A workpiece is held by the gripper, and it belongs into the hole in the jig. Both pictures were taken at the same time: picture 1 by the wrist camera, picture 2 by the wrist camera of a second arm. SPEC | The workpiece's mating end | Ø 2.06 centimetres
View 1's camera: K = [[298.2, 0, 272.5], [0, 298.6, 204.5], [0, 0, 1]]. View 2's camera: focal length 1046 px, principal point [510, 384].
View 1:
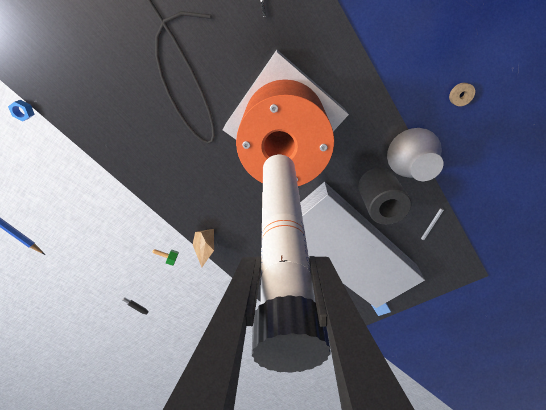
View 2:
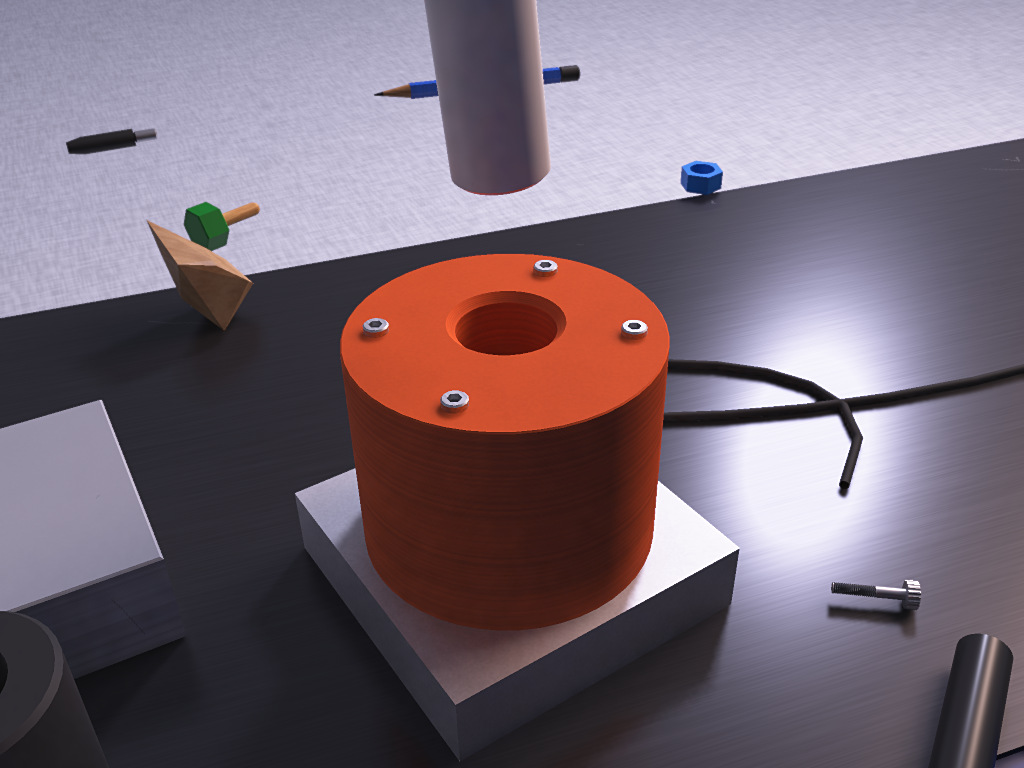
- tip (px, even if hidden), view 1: [278, 168]
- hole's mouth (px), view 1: [279, 147]
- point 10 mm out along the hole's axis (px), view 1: [279, 152]
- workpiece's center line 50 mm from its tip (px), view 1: [282, 217]
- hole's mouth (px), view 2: [505, 321]
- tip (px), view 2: [501, 174]
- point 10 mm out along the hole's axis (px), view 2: [505, 282]
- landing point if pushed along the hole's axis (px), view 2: [504, 321]
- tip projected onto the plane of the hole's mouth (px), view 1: [279, 147]
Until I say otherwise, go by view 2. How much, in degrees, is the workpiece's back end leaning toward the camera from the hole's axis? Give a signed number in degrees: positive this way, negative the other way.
+0.8
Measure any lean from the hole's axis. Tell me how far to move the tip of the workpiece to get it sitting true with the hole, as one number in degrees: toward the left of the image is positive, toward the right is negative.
5.1°
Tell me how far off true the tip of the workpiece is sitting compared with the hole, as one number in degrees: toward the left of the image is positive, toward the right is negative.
-5.1°
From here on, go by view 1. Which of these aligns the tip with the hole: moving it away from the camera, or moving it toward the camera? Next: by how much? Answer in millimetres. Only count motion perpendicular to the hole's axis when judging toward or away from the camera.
0 mm
